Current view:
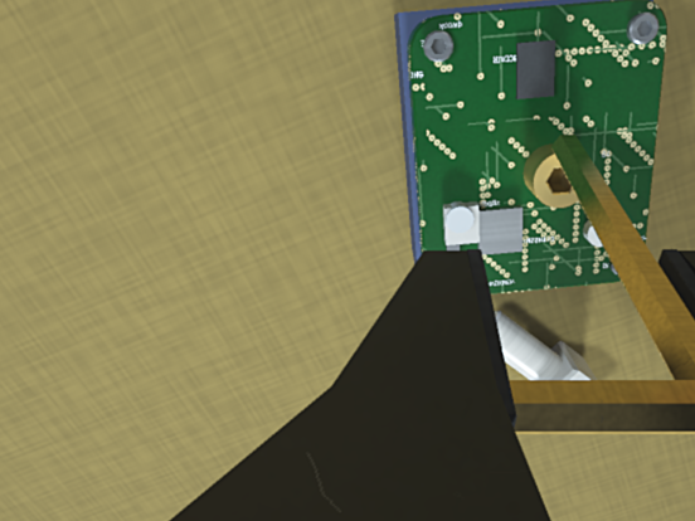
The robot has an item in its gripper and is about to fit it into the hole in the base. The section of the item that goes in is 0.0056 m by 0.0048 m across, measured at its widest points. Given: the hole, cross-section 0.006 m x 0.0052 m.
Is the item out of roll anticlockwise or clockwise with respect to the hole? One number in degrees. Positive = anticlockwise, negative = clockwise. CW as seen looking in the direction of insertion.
-4

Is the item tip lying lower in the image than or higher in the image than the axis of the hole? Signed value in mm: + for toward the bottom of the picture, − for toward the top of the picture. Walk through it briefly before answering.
Leading end at (565, 145), hole at (562, 180)
Gap along the axis ≈ 0.7 mm
Pushed straight in, it lands at (563, 145)
Its miss has a component of 35.7 px toward the top of the picture
Scale that way ≈ 5.06 px/mm
Offset = 35.7 / 5.06 = 7.1 mm
Answer: -7.1

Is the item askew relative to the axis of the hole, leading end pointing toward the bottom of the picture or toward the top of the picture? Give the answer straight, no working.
Up

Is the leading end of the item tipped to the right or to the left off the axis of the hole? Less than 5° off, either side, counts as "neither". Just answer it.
neither
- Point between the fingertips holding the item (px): (566, 266)
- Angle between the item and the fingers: 0°
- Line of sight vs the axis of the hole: 25°
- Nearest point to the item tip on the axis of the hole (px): (563, 181)
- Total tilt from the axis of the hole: 14°
